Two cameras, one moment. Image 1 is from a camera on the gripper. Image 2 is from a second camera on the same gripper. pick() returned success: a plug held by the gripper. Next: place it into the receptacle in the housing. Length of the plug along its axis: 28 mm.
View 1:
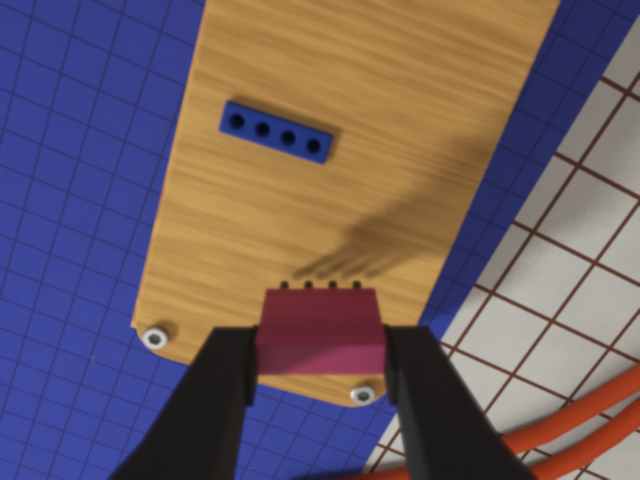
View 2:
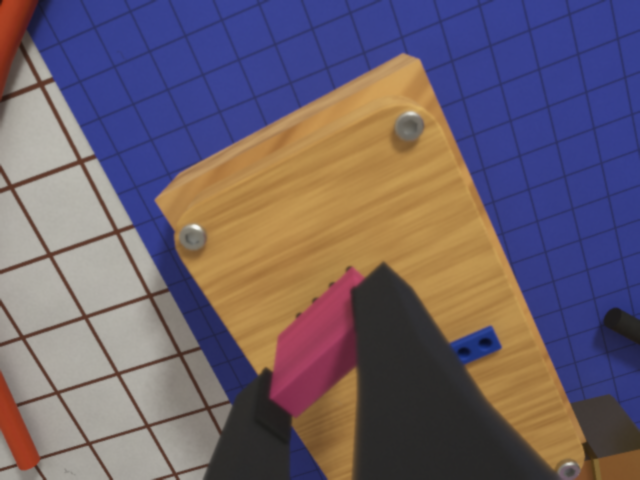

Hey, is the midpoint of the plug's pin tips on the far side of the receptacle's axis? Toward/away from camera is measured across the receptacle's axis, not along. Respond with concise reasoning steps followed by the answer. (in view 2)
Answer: Tip at (324, 293), receptacle at (453, 358)
Gap along the axis ≈ 0.1 mm
Pushed straight in, it lands at (324, 293)
Its miss has a component of 90.6 px to the near side
Scale that way ≈ 4.01 px/mm
Offset = 90.6 / 4.01 = 22.6 mm
Answer: no
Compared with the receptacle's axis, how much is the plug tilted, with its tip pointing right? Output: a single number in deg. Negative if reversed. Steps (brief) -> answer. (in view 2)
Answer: Tip at (324, 293)
20 mm back along its center line: (325, 344)
If it were straight, that would be at (325, 344)
The difference has a component of 0.0 px right
At about 5.55 px/mm, that's 0.0 / 5.55 = 0.0 mm
Its rear end leans asin(0.0 / 20) = 0° that way
Answer: 0
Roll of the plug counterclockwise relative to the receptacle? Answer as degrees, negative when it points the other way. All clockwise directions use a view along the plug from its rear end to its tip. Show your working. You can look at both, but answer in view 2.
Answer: Across its tip, its midline runs from (297, 319) to (353, 267)
Matched to the receptacle, that would run from (289, 310) to (360, 276)
So it's rolled about 18° counterclockwise
Answer: 18
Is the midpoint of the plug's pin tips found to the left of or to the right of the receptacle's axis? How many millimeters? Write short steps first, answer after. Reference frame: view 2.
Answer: Tip at (324, 293), receptacle at (453, 358)
Gap along the axis ≈ 0.1 mm
Pushed straight in, it lands at (324, 293)
Its miss has a component of 110.2 px left
Scale that way ≈ 4.61 px/mm
Offset = 110.2 / 4.61 = 23.9 mm
Answer: 23.9 mm left
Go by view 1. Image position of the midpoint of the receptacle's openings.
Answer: (276, 133)
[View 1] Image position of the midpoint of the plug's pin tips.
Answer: (320, 284)
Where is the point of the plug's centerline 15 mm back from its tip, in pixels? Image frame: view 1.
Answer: (320, 320)
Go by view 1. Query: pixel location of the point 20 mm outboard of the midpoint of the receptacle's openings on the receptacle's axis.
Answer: (266, 157)
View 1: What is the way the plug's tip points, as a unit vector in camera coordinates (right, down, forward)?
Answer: [0.00, -0.36, 0.93]
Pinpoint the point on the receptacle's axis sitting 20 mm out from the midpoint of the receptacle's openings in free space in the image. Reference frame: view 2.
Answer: (476, 417)
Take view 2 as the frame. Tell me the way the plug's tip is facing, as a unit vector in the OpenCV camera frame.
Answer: [0.00, -0.36, 0.93]
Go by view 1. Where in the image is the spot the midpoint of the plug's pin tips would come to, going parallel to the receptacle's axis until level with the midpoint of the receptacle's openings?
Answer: (320, 284)
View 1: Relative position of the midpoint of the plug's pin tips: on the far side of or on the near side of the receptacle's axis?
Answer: far side
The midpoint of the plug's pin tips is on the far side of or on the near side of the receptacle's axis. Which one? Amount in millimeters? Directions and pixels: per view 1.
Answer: 30.6 mm to the far side
